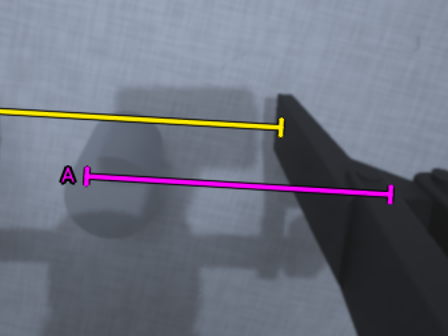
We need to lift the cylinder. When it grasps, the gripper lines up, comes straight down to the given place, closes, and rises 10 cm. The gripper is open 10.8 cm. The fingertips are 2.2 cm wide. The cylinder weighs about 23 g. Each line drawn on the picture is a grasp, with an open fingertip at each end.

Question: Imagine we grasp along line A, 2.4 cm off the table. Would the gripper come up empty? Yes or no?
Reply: Yes
